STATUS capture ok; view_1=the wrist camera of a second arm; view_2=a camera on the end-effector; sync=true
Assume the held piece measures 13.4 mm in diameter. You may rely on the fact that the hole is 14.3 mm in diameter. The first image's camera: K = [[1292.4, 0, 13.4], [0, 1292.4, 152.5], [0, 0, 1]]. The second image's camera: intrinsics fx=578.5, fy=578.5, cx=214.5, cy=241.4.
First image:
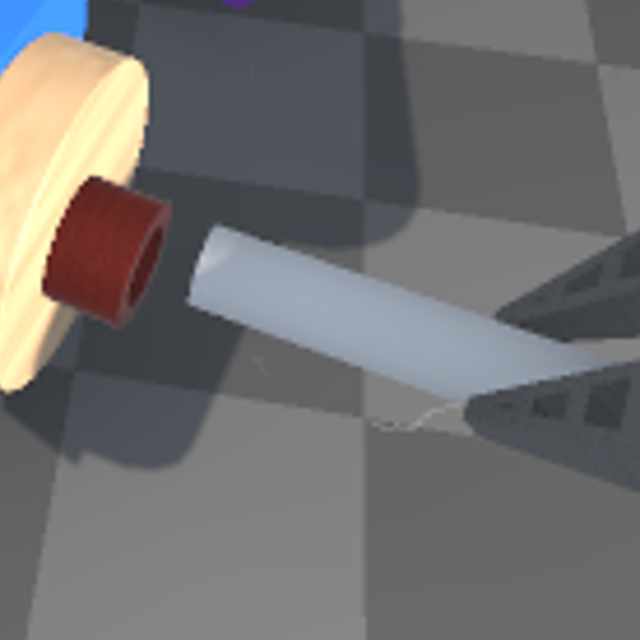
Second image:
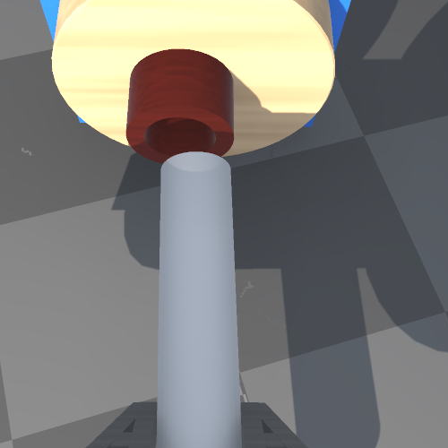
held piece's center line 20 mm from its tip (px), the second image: [197, 267]
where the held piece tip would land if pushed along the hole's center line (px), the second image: [196, 133]
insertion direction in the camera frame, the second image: [0.00, -0.92, 0.39]
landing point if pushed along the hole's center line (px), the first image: [154, 245]

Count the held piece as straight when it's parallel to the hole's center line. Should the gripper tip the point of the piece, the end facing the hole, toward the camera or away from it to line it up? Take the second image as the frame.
Toward the camera

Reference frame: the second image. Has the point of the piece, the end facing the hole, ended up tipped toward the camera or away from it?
Away from it
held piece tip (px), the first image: [203, 265]

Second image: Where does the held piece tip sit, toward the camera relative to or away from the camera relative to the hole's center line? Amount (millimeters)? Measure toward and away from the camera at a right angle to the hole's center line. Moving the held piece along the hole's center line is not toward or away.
1.8 mm toward

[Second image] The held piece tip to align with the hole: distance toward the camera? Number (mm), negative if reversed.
-1.8
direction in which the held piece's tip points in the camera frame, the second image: [-0.02, -0.91, 0.42]
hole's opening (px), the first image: [145, 266]
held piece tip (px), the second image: [195, 171]
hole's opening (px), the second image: [180, 138]

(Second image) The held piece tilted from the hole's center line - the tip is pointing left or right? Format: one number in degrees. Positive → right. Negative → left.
-2

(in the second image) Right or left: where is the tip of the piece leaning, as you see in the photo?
left

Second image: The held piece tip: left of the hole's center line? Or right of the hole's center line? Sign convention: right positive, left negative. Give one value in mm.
3.2
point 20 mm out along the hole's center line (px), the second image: [177, 229]
